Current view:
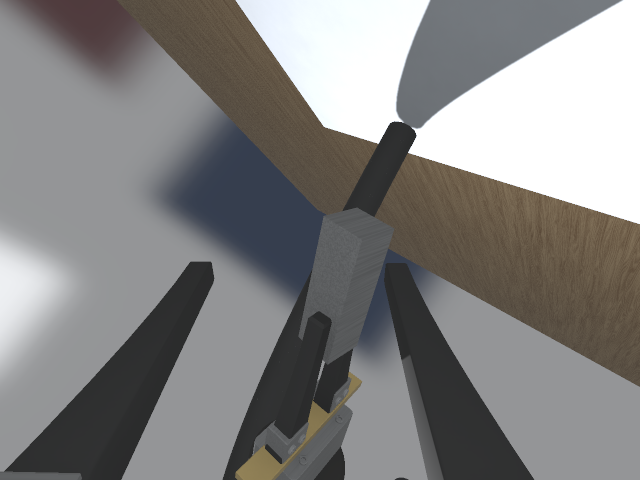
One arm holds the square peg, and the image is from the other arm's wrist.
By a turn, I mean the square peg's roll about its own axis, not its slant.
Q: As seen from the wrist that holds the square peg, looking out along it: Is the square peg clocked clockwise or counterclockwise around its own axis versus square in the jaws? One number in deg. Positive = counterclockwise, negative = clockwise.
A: 8
